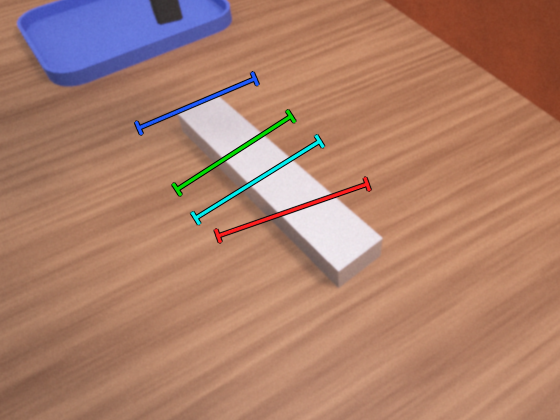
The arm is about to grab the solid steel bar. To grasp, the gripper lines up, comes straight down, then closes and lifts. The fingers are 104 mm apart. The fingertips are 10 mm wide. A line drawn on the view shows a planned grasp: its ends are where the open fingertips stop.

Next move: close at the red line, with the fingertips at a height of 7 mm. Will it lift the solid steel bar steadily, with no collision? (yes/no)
no
